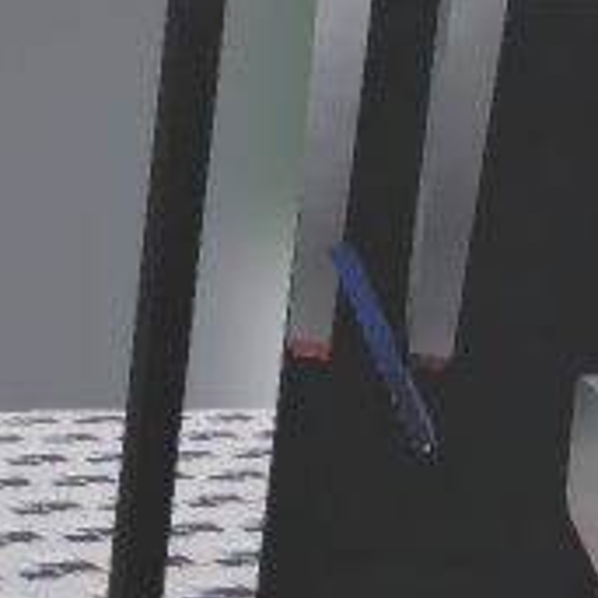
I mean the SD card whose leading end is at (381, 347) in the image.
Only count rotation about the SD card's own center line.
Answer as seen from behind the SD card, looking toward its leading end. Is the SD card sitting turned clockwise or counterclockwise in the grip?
Clockwise
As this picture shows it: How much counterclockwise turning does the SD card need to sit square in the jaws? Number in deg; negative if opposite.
-30
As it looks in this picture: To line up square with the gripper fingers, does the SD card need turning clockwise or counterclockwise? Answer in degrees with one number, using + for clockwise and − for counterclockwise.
+30
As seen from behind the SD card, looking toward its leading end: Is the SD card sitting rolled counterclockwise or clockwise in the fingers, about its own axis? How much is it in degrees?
Clockwise, 30°
